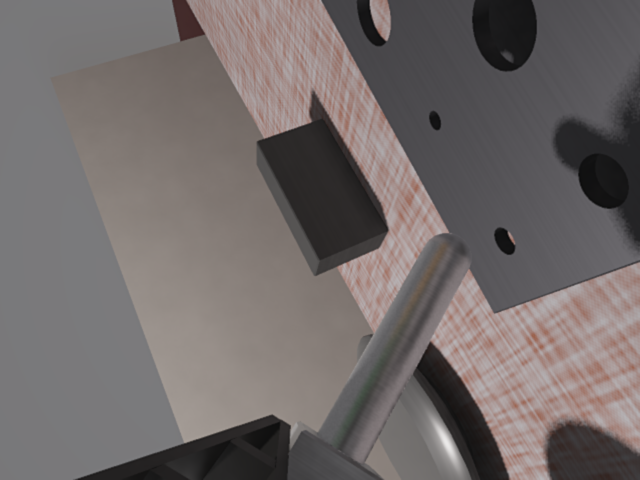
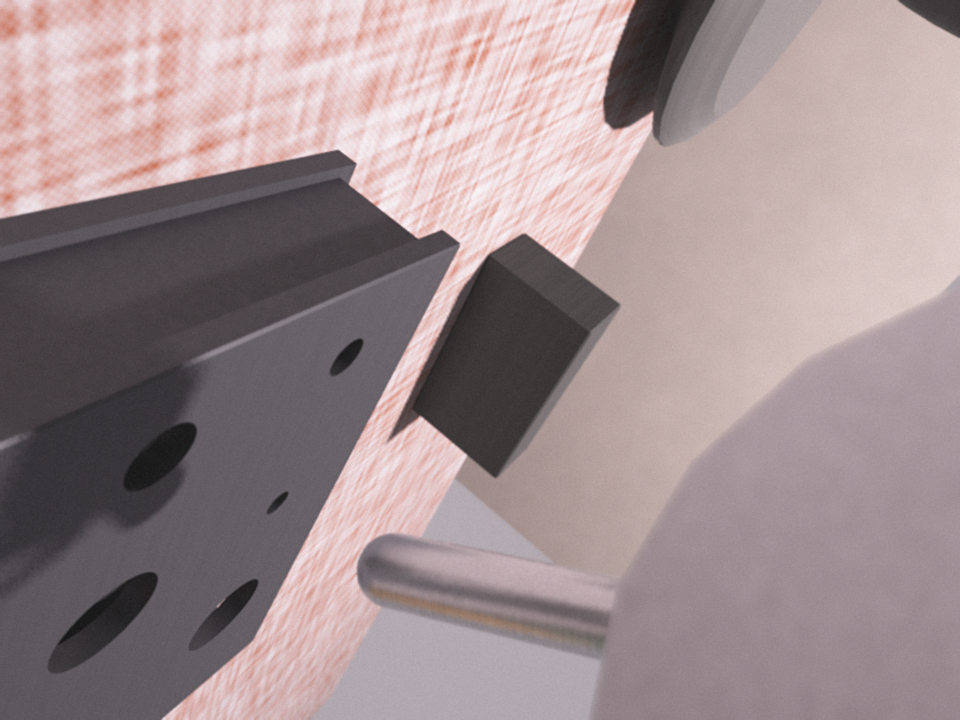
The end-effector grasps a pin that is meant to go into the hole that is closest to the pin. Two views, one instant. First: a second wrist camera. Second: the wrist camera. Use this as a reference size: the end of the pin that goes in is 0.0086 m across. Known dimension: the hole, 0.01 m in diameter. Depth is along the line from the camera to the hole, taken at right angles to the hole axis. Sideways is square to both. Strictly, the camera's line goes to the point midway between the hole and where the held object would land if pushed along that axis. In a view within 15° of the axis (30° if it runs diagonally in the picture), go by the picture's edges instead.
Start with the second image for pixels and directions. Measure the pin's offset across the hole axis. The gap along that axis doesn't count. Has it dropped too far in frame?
No
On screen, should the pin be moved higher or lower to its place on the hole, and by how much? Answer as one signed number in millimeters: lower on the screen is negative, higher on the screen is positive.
-6 mm
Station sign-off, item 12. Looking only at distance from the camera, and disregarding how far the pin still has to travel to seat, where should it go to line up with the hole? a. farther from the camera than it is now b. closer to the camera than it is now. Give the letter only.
b
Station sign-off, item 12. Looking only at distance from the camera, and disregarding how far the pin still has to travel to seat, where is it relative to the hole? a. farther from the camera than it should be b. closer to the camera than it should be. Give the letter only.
a
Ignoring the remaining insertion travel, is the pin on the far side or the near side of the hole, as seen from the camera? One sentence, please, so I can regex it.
It is on the far side.
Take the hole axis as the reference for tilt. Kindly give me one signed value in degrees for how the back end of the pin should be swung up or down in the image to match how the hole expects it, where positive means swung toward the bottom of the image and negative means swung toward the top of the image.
+24°
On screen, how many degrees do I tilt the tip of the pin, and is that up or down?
24°, up
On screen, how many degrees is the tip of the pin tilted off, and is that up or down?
24°, down
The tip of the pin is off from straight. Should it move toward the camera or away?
toward
